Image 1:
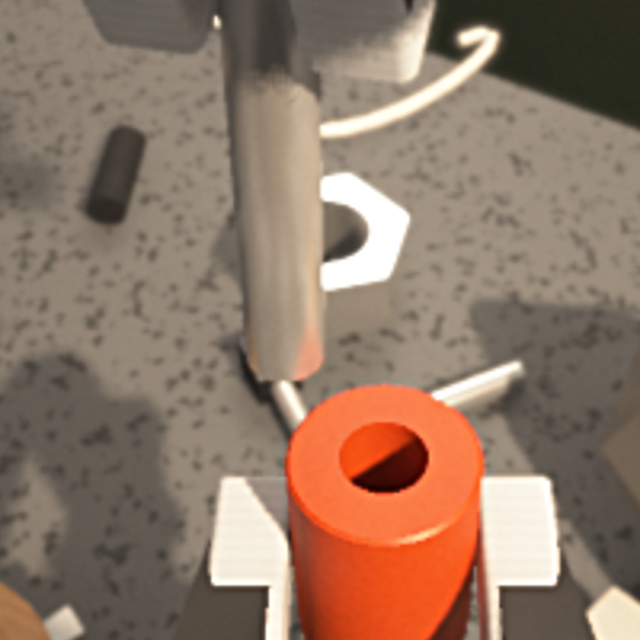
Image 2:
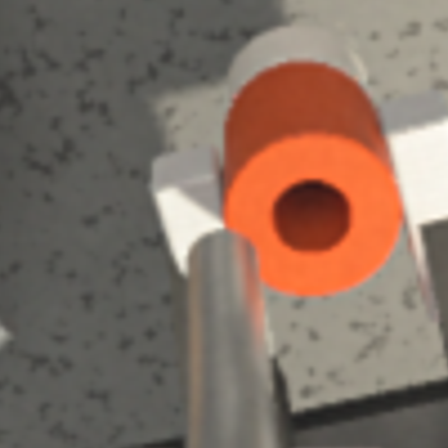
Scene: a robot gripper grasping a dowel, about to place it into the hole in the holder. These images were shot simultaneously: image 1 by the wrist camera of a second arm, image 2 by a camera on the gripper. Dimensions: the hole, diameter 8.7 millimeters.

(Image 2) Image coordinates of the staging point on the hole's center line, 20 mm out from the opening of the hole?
(323, 307)

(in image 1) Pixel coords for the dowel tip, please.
(285, 352)

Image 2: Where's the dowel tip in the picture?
(222, 261)

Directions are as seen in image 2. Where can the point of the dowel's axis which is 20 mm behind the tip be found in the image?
(228, 371)

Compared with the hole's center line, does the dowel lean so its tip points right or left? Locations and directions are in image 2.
left

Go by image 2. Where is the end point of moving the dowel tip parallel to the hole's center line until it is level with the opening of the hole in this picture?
(223, 214)

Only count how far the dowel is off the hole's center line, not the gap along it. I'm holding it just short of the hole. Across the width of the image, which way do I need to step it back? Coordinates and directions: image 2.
To the right.

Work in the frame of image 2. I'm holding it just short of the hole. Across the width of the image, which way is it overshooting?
To the left.

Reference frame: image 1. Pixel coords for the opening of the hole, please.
(383, 456)

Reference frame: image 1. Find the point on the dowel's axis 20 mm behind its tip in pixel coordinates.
(277, 177)

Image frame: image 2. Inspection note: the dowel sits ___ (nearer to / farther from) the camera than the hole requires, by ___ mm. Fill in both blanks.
Nearer to, 0.8 mm

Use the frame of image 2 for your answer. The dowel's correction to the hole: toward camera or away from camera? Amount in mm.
Away from camera, 0.8 mm.

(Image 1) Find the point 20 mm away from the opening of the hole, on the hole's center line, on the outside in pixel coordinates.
(383, 302)

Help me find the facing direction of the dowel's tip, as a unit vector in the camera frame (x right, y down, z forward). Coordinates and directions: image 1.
[-0.03, 0.79, 0.61]

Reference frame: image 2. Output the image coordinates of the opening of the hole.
(311, 217)

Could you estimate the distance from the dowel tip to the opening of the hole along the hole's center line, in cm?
1.13

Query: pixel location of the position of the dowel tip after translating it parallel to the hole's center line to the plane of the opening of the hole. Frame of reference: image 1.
(292, 435)

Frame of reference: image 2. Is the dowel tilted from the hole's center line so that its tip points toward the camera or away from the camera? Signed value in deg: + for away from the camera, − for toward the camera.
-1

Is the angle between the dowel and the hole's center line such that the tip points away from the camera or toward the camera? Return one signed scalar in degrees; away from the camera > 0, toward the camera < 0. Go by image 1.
2

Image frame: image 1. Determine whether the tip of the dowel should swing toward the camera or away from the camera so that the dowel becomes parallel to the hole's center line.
toward
